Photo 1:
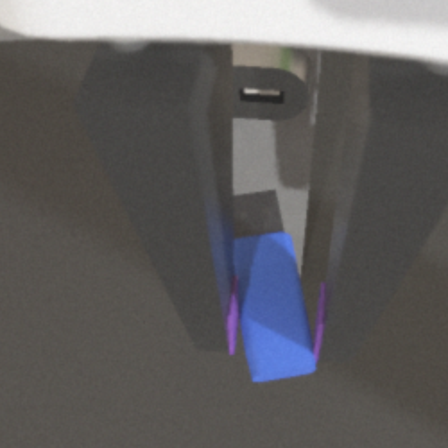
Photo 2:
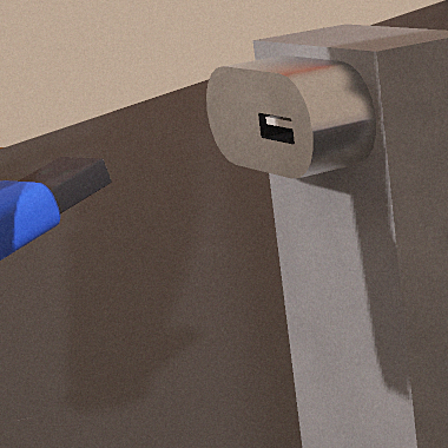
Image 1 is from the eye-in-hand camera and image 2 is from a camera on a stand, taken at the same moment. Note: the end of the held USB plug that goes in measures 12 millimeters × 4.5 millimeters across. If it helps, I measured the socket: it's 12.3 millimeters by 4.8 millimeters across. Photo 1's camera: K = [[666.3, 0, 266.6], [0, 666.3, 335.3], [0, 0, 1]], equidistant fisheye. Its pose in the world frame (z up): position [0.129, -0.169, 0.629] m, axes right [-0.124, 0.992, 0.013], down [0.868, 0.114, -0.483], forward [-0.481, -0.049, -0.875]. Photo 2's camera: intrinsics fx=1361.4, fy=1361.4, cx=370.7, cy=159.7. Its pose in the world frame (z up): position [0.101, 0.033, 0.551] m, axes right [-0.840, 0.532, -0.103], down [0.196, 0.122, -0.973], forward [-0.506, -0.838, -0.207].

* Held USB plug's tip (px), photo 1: (250, 196)
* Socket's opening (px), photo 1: (261, 96)
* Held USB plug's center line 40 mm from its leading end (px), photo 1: (280, 357)
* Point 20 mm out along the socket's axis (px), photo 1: (254, 146)
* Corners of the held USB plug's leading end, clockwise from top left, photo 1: (225, 196), (275, 188), (275, 197), (226, 204)
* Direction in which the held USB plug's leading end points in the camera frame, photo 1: [-0.17, -0.95, 0.27]
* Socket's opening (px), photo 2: (276, 128)
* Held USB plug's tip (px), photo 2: (86, 169)
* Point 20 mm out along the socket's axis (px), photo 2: (178, 149)
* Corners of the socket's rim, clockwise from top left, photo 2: (258, 112), (291, 118), (294, 144), (261, 137)
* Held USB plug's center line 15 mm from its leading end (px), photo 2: (16, 210)
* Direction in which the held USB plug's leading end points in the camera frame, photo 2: [0.60, -0.44, 0.67]
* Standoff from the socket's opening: 37.6 mm
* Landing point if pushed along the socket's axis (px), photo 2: (278, 127)
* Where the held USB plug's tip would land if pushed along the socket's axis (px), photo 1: (265, 95)
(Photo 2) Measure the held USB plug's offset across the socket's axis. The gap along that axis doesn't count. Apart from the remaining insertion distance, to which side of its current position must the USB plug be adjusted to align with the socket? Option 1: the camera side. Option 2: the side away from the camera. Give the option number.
2
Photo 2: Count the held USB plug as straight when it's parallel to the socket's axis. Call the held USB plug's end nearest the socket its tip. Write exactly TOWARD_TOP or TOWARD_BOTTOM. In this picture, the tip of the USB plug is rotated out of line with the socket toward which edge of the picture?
TOWARD_TOP
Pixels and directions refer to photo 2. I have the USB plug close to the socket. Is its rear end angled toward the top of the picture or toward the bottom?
Bottom
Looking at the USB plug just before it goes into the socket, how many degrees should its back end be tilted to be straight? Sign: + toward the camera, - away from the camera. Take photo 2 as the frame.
-13°
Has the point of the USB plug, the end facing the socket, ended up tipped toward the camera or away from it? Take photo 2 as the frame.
Away from it
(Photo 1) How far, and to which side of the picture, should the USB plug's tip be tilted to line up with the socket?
17° to the right
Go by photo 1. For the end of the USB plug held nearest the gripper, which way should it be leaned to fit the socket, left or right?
left
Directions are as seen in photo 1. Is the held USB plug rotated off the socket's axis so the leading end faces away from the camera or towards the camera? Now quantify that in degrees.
Towards, 12°
